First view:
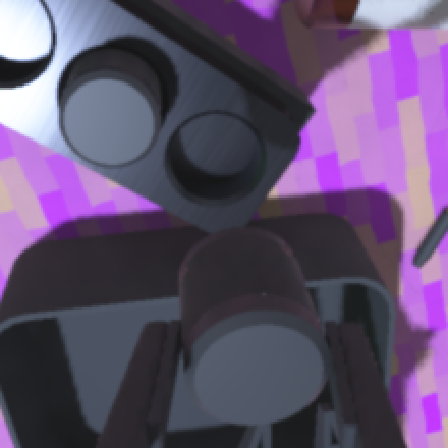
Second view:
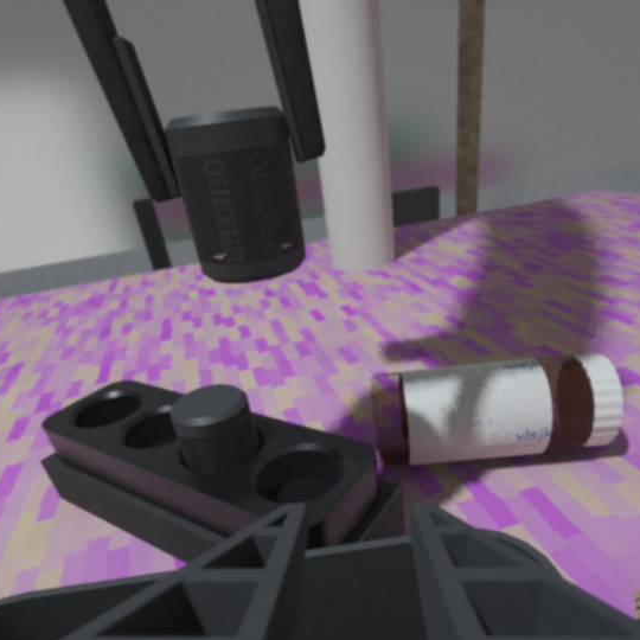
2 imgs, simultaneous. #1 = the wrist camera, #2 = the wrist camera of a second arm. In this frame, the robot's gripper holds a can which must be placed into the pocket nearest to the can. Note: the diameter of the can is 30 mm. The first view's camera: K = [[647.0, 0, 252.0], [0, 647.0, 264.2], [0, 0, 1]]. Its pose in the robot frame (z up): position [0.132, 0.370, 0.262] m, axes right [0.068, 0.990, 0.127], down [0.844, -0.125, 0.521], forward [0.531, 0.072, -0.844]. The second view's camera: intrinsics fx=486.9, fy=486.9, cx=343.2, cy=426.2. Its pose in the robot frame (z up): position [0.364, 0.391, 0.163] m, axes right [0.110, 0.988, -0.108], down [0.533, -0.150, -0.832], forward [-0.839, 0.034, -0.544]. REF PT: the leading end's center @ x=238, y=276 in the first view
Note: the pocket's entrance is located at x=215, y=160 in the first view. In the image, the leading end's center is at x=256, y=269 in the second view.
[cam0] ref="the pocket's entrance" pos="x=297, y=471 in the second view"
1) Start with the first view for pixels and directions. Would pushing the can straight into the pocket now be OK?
Yes. It's lined up and straight, so push it straight in.
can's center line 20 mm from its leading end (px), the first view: x=248, y=323
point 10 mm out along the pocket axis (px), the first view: x=218, y=172
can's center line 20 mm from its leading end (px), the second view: x=240, y=193
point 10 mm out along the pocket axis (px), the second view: x=293, y=449
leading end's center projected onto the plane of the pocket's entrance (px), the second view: x=297, y=471
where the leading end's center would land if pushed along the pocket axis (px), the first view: x=215, y=161
